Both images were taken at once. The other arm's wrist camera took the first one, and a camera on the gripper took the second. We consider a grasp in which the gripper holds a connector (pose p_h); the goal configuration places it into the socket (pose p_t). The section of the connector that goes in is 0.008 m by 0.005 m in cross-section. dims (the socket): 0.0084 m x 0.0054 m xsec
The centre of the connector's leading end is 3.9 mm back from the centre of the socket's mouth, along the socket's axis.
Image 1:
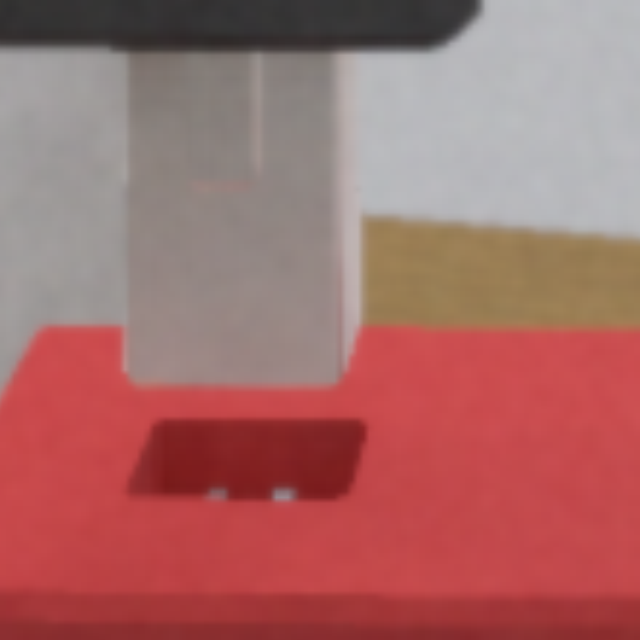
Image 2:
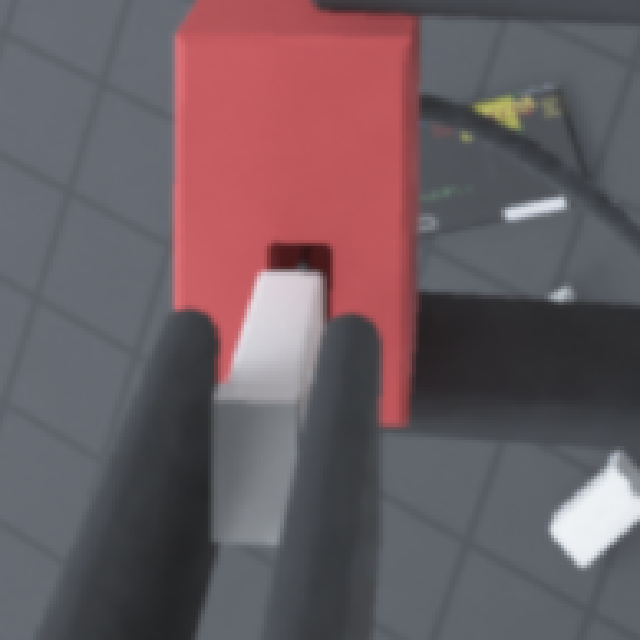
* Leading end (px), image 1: (246, 355)
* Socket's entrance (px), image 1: (249, 457)
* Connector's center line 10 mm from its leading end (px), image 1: (243, 96)
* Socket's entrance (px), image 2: (299, 293)
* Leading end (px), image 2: (291, 320)
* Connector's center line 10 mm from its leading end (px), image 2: (272, 398)
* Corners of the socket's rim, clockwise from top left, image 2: (267, 241), (332, 243), (331, 344), (266, 342)
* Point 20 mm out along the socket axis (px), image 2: (260, 452)
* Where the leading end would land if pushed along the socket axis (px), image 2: (297, 294)
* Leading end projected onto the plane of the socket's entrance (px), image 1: (247, 455)

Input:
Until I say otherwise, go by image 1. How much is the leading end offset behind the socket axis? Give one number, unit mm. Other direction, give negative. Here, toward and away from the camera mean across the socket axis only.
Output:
0

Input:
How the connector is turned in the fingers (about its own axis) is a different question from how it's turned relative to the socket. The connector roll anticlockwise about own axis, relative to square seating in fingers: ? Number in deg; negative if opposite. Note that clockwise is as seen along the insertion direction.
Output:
0

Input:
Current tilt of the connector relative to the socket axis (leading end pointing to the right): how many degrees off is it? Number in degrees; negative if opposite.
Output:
0

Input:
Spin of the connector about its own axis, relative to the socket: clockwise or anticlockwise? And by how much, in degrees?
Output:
0 degrees
